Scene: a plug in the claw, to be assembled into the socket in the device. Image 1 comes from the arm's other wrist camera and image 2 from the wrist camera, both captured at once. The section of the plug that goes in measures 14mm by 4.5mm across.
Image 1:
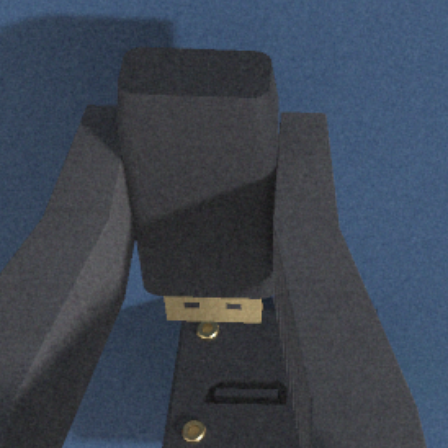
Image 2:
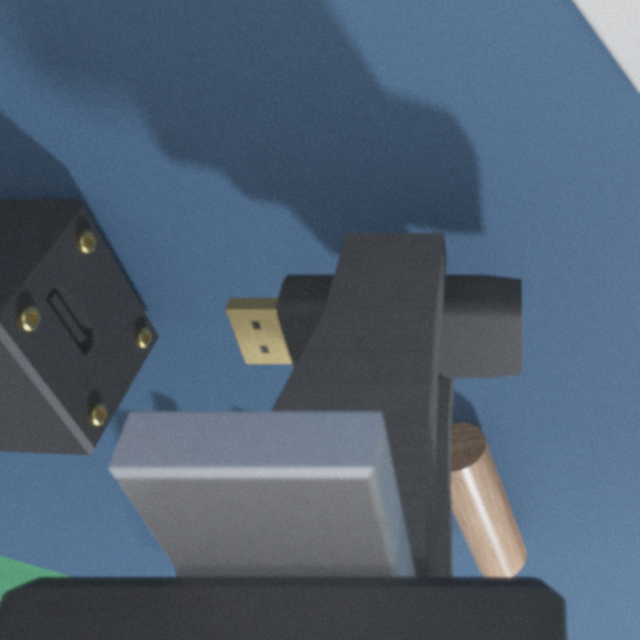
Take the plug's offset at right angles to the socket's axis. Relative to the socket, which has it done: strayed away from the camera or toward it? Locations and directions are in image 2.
toward

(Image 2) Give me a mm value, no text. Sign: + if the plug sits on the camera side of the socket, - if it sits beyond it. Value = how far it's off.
1

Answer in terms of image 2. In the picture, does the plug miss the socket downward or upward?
It misses downward in the picture.

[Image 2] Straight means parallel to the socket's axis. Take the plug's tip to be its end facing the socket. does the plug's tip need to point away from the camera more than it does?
yes

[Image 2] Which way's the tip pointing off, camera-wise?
Toward the camera.

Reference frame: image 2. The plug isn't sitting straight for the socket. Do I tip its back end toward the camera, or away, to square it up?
Toward

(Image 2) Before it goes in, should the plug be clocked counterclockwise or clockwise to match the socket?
clockwise

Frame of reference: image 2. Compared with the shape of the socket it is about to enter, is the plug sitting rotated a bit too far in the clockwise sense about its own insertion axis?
No
